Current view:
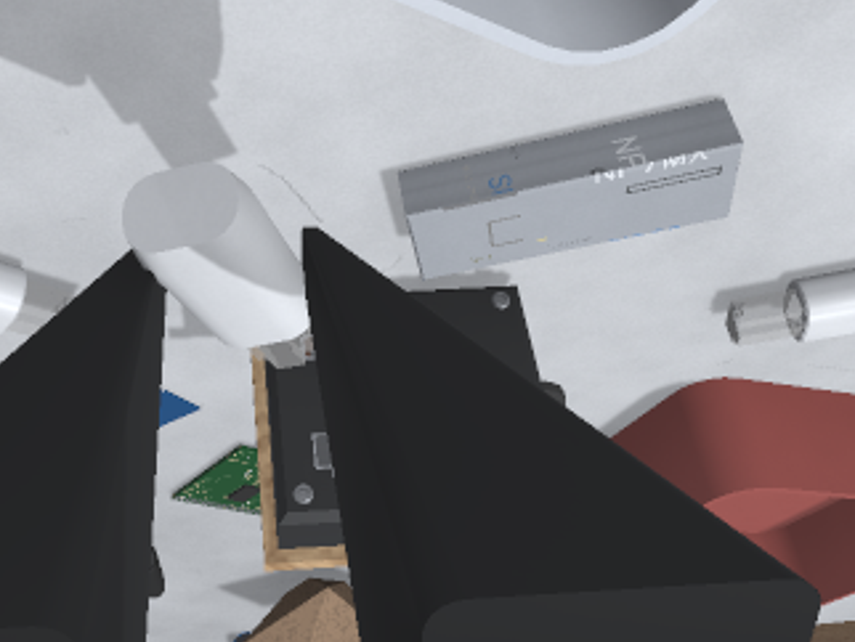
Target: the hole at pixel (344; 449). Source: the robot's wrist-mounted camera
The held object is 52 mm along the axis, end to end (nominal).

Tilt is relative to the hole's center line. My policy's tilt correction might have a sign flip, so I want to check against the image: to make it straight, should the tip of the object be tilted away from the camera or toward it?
The tip should be tilted toward the camera.
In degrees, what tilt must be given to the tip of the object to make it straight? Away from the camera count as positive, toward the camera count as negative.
-13.6°
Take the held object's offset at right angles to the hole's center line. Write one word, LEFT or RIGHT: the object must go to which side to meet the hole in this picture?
RIGHT
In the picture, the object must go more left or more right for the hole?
More right
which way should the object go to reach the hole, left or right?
right
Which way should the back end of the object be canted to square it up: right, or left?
It should be canted right.
